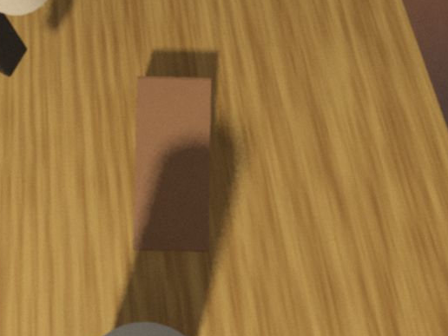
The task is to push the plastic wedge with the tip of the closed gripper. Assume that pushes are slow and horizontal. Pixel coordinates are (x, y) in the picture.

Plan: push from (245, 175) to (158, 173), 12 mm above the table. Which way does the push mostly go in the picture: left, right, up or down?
left

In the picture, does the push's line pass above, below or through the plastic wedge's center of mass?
Below it

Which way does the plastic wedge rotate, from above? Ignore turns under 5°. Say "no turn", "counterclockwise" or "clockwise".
clockwise
